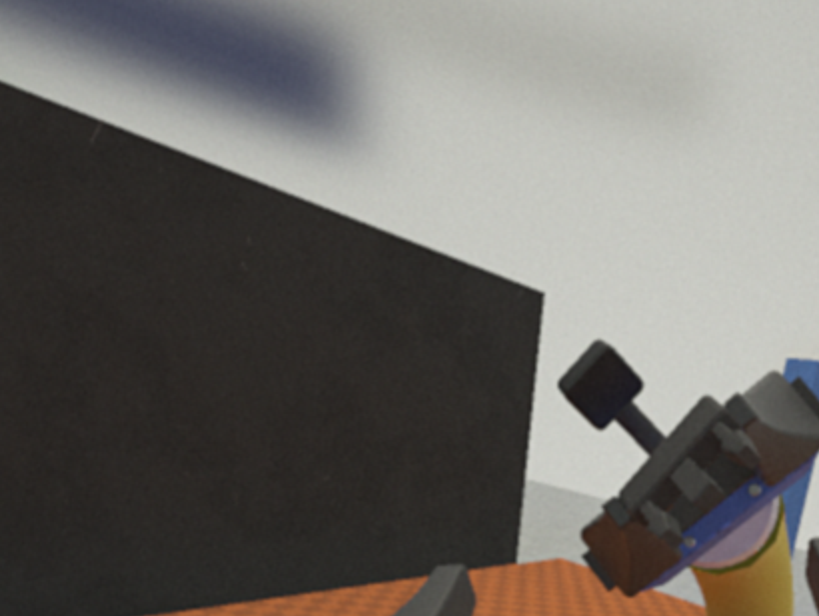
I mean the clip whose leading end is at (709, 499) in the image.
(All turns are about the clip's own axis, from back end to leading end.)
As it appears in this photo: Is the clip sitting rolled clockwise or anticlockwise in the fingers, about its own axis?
anticlockwise
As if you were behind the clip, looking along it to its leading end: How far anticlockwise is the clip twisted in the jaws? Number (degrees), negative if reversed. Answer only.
-9
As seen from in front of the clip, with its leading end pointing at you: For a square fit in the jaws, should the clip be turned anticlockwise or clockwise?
clockwise
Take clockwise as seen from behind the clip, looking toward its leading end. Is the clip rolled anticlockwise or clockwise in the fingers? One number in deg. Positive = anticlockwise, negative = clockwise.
-9
